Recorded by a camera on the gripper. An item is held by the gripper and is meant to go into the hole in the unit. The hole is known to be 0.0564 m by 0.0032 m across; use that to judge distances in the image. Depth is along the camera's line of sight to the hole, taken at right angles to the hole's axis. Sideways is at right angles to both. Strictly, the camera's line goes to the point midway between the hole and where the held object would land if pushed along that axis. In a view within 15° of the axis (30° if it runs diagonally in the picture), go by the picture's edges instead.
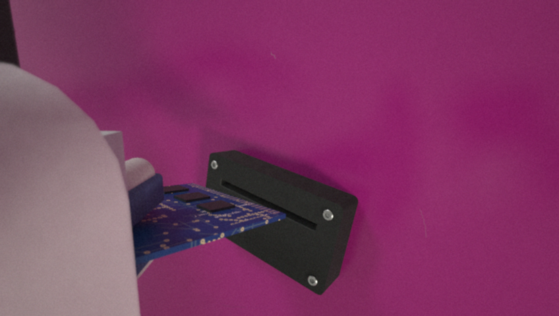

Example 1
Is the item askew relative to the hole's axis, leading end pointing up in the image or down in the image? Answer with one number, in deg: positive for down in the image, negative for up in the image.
6
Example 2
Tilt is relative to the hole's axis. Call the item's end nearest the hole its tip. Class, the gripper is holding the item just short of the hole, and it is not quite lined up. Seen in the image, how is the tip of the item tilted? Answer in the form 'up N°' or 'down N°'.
down 6°
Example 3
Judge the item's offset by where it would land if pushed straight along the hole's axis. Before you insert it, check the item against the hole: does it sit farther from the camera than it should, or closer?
Closer
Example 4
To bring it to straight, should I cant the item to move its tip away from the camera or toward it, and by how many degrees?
Tip away from the camera, 2°
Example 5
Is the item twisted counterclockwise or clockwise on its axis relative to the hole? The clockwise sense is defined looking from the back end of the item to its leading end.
Counterclockwise
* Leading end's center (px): (232, 198)
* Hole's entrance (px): (263, 202)
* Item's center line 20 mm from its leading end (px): (189, 206)
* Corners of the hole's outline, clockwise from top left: (221, 179), (316, 224), (314, 231), (220, 185)
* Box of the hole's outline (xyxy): [220, 179, 316, 231]
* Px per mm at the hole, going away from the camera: 1.6
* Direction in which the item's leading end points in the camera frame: [0.63, -0.01, 0.78]
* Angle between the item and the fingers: 39°
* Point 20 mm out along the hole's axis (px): (232, 214)
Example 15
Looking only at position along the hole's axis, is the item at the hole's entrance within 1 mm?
No
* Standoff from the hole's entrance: 20.3 mm
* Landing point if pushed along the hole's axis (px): (263, 187)
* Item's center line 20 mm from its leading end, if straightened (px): (192, 211)
